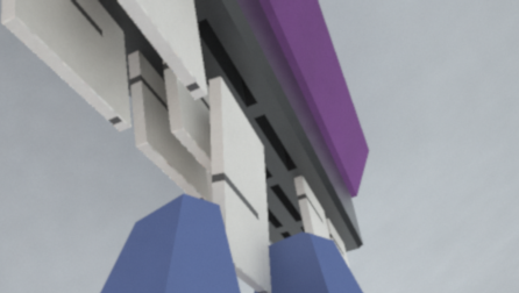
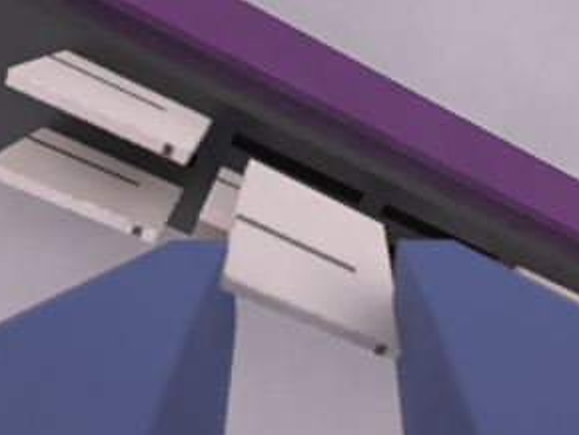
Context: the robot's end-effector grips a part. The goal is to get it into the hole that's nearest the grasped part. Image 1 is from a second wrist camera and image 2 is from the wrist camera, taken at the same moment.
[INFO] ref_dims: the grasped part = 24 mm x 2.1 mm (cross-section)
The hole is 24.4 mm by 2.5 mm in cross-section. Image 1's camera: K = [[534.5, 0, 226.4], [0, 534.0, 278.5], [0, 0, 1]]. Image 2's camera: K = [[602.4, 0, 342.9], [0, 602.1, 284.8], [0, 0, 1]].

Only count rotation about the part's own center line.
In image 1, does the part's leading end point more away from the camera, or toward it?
Away

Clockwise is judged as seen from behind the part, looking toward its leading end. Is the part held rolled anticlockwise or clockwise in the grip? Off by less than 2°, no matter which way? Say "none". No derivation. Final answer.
Clockwise
